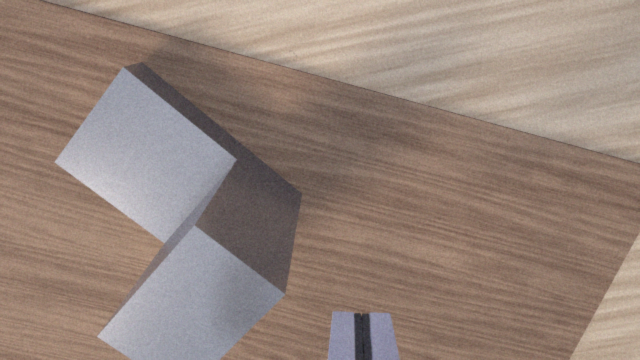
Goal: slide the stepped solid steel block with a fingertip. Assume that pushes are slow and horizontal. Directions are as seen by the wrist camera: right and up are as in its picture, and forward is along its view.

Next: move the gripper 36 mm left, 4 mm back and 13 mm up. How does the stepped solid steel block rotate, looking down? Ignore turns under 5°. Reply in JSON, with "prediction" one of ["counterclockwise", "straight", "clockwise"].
{"prediction": "straight"}
